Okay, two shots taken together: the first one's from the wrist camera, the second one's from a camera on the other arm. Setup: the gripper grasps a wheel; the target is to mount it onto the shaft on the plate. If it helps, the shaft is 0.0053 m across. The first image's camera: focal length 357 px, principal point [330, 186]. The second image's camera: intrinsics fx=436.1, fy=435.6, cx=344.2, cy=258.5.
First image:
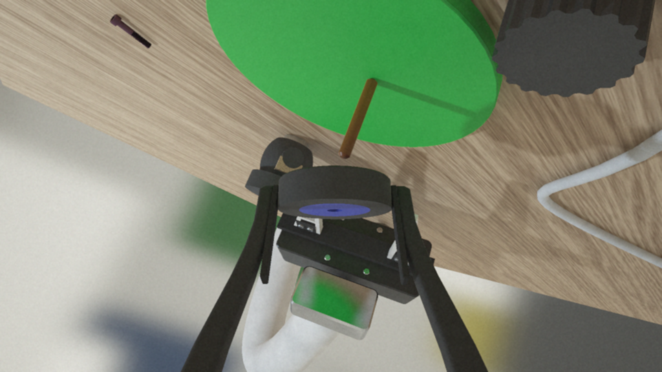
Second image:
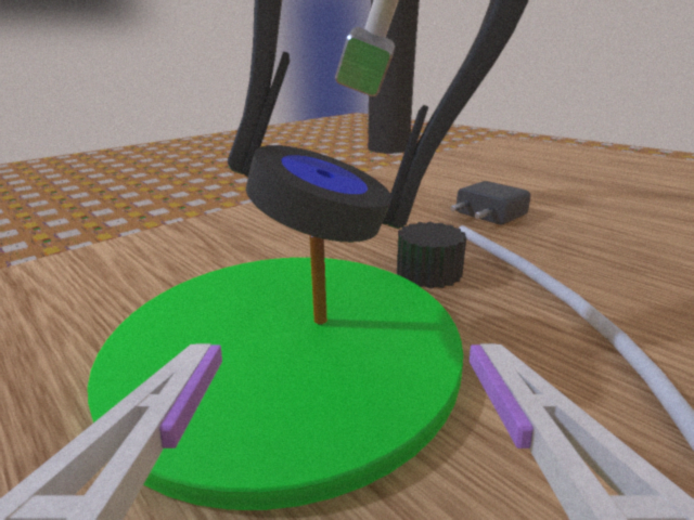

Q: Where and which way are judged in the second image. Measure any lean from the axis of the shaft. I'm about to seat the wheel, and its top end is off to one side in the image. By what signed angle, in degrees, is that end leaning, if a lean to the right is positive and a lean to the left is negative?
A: 19.9°

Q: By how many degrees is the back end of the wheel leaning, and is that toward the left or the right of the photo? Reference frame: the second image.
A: 19.9°, toward the right.

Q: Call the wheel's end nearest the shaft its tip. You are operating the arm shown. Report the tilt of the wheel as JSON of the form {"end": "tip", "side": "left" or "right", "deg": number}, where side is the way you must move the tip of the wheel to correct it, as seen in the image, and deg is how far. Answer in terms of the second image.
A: {"end": "tip", "side": "right", "deg": 19.9}

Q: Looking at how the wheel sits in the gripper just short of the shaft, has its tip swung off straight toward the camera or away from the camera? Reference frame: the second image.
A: Its tip has swung 3.3° away from the camera.

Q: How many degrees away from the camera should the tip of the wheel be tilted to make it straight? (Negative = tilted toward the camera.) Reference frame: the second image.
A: -3.3°

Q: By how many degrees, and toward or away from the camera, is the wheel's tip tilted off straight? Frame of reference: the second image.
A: 3.3 degrees, away from the camera.

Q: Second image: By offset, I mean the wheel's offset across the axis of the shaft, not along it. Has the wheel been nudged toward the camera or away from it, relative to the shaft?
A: Toward it

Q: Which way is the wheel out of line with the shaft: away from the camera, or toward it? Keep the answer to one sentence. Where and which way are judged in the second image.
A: It is out of line toward the camera.

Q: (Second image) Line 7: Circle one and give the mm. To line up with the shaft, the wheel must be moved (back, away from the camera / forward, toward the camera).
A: Back, away from the camera, 3.5 mm
